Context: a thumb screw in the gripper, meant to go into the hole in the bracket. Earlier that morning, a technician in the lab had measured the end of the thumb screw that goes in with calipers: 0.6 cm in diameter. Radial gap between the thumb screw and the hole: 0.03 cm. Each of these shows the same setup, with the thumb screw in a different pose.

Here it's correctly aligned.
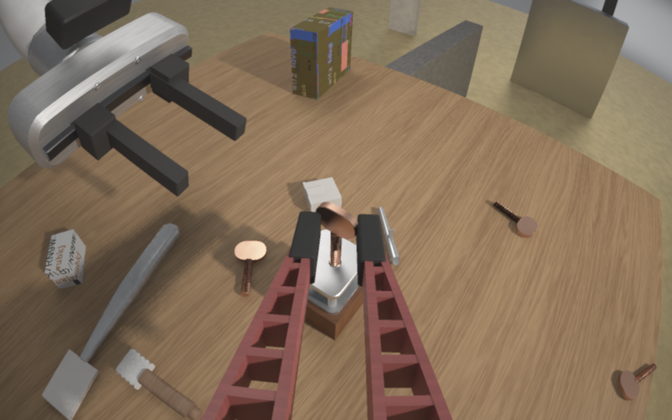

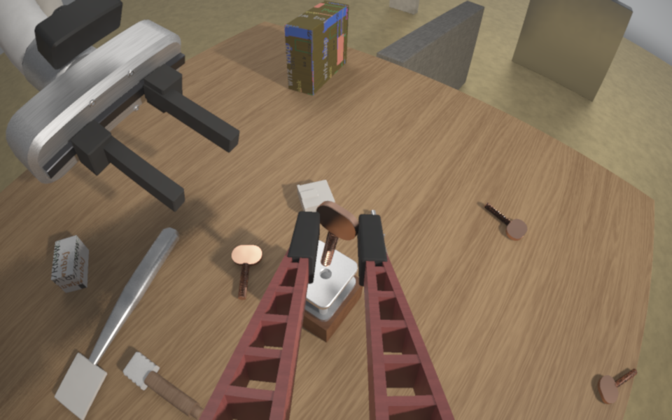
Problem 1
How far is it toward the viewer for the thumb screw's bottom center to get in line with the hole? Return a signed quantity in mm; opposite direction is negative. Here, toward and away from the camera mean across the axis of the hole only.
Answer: -0.2
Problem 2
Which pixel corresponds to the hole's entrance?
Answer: [325, 273]
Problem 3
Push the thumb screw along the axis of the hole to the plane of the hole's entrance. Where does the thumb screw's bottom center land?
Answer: [325, 274]
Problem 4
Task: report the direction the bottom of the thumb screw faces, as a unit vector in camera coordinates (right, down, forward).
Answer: [-0.18, 0.66, 0.73]

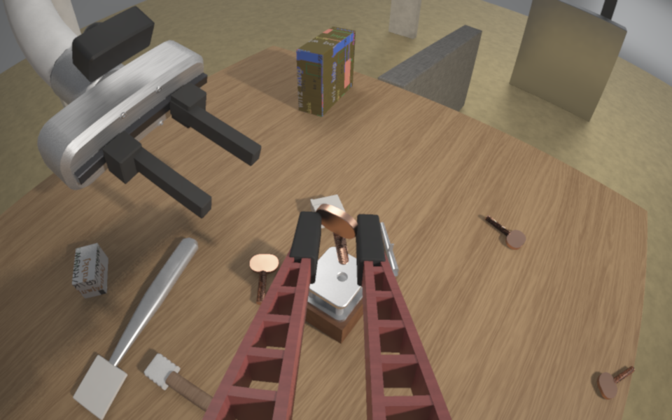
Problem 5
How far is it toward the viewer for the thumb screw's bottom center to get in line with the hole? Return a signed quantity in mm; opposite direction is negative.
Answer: -7.5
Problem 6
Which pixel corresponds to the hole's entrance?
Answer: [342, 276]
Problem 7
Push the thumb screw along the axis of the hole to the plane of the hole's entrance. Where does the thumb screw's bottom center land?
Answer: [341, 287]
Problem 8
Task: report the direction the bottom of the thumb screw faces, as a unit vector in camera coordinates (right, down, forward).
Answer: [0.11, 0.63, 0.77]

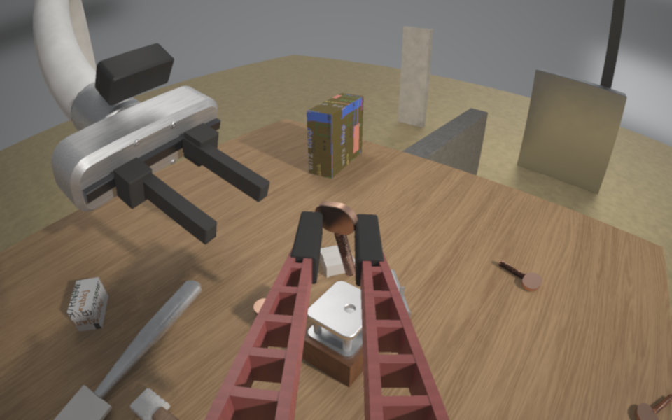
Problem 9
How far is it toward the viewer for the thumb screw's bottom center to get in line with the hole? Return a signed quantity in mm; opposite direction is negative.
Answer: -1.6
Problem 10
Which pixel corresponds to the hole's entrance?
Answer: [349, 308]
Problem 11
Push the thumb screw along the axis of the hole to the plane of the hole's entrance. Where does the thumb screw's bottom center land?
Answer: [349, 310]
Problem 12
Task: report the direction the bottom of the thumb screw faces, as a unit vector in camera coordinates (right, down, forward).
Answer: [0.23, 0.83, 0.50]

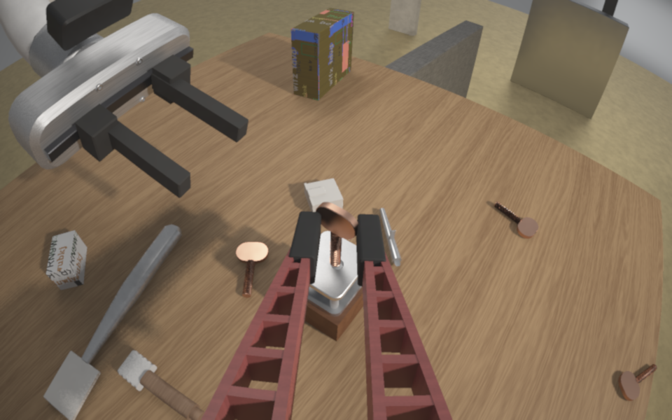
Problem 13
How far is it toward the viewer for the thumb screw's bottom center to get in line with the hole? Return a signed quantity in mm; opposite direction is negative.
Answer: 0.4
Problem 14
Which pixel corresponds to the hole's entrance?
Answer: [337, 264]
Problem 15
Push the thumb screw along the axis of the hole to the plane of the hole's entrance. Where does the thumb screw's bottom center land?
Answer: [335, 263]
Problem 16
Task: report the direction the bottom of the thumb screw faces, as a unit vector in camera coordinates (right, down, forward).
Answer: [-0.02, 0.67, 0.74]

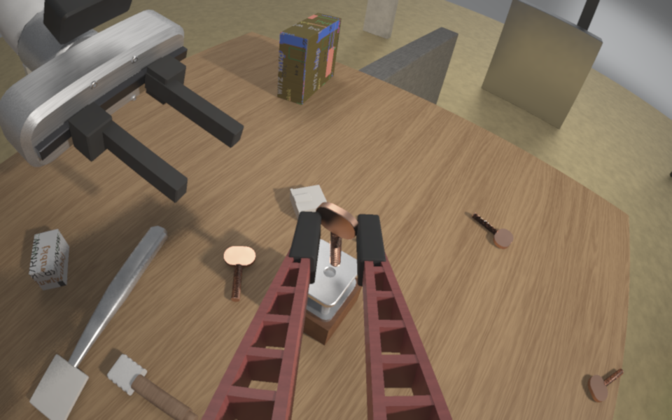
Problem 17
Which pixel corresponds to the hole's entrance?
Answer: [329, 272]
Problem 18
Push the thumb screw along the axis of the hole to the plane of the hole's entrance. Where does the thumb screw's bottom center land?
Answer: [333, 272]
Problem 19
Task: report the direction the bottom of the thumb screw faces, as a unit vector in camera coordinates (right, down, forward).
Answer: [-0.02, 0.67, 0.74]

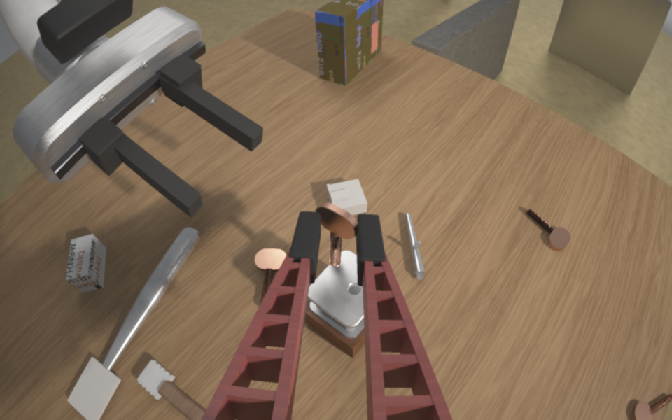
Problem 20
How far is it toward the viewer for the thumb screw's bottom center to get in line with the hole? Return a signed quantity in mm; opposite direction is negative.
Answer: 15.7
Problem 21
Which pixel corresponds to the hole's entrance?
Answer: [354, 288]
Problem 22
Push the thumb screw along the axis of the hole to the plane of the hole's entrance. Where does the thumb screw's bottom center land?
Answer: [335, 263]
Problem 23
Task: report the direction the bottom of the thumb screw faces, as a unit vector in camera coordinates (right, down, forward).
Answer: [-0.02, 0.67, 0.74]

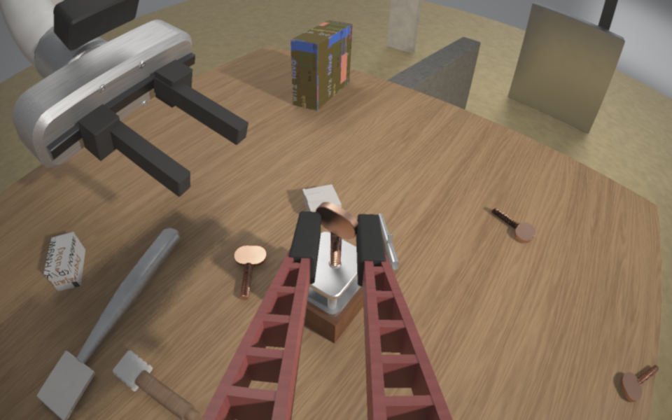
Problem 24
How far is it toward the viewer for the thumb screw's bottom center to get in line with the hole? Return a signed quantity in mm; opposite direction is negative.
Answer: 0.0
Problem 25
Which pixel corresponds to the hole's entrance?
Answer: [335, 263]
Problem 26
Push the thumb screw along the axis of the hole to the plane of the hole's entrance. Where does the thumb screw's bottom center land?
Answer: [335, 263]
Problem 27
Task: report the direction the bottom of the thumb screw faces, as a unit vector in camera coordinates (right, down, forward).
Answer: [-0.02, 0.67, 0.74]
